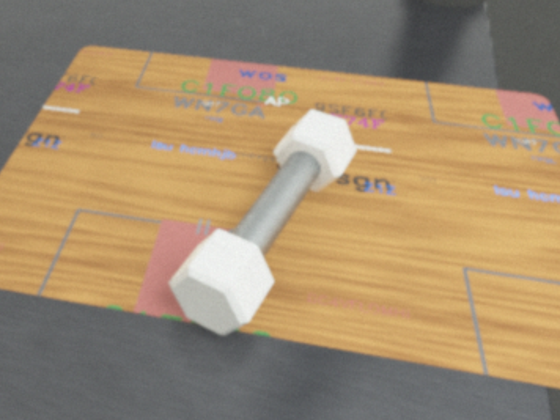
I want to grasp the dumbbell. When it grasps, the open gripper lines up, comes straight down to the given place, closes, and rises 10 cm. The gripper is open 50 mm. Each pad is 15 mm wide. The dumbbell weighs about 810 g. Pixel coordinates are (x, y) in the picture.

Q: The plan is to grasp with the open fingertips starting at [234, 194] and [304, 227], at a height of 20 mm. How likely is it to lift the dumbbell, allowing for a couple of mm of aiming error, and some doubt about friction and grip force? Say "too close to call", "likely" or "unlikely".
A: likely
